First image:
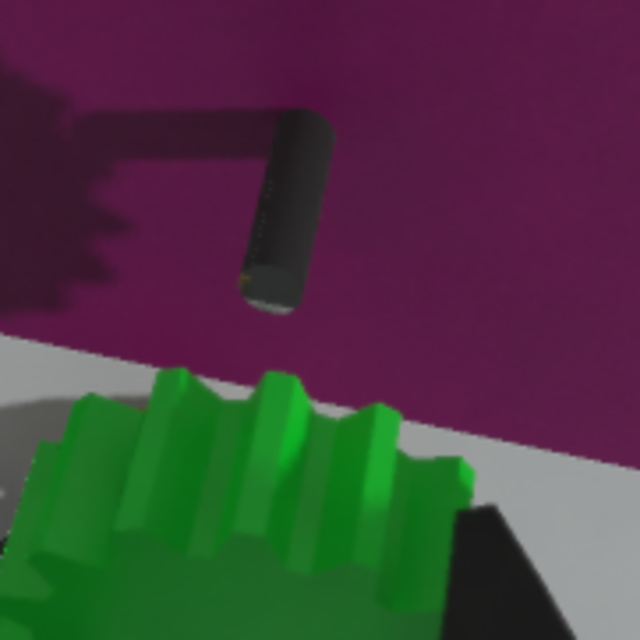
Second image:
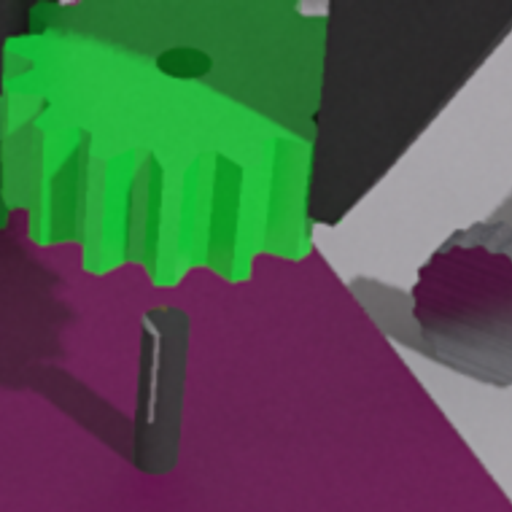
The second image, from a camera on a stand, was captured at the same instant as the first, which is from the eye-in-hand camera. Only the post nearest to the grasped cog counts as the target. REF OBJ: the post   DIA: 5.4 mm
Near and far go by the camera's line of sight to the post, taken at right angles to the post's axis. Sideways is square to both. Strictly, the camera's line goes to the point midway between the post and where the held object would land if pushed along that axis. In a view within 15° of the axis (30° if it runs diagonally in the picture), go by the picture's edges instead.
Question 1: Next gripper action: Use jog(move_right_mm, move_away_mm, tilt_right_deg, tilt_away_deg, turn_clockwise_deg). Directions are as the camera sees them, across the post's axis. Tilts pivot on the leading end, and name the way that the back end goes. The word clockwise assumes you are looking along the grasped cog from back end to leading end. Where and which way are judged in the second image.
jog(0.3, 4.9, 0, 0, 0)
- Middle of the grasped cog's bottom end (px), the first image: x=278, y=530
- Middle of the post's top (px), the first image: x=270, y=289
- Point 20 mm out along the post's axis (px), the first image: x=229, y=474
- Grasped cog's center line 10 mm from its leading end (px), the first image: x=257, y=638
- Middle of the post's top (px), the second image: x=166, y=321
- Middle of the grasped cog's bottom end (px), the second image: x=174, y=176
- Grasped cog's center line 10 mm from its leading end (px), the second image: x=181, y=92
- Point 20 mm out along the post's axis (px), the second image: x=178, y=169
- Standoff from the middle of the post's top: 22.6 mm
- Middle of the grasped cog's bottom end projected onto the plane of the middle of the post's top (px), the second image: x=160, y=349
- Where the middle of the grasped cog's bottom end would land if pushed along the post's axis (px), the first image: x=318, y=322
